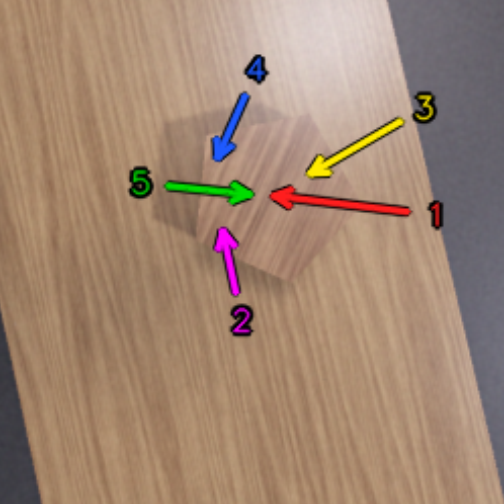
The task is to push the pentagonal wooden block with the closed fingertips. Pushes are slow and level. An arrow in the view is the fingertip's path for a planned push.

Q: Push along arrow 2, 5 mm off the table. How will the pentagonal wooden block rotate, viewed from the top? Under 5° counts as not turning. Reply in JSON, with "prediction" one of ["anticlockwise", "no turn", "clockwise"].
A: {"prediction": "clockwise"}
